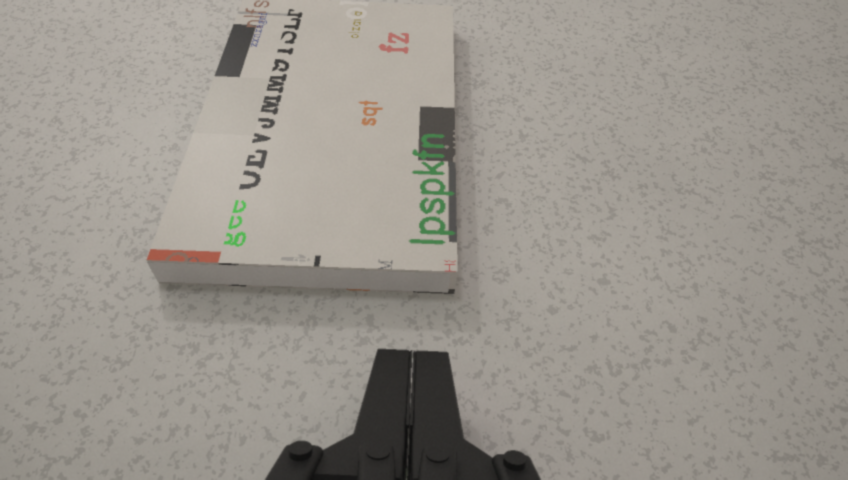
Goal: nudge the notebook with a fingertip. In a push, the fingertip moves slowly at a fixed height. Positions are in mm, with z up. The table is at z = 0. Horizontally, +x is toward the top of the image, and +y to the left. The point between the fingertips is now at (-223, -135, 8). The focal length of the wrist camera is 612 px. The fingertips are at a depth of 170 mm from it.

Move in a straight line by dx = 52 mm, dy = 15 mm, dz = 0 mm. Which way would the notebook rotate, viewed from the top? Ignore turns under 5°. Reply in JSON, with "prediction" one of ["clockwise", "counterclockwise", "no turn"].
{"prediction": "no turn"}
